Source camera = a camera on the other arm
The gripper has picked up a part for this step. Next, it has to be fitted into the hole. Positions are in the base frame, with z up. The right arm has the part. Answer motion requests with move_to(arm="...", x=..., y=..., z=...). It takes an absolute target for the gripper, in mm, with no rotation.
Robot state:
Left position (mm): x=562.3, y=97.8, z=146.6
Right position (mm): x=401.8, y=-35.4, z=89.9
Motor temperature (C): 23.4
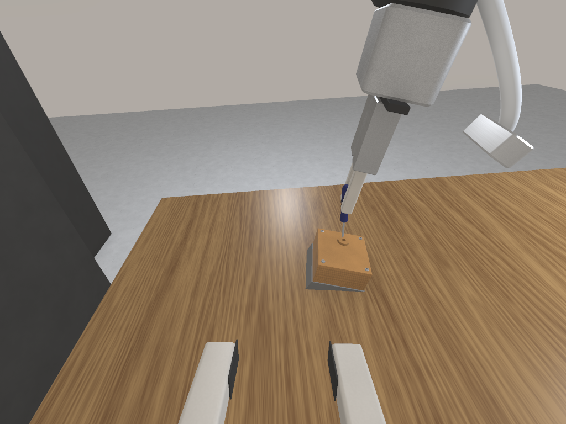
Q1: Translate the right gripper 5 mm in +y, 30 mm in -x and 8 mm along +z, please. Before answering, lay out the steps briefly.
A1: Now at x=401.8, y=-35.4, z=89.9
Move by x=-30.0, y=5.0, z=8.0
x: 401.8 - 30.0 = 371.8
y: -35.4 + 5.0 = -30.4
z: 89.9 + 8.0 = 97.9
Answer: move_to(arm="right", x=371.8, y=-30.4, z=97.9)
